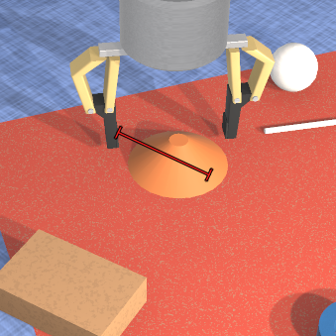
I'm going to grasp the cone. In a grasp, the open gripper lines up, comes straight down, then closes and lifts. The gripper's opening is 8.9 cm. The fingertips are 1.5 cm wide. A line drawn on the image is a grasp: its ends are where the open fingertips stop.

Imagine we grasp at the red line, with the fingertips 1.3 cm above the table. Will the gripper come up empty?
Yes.
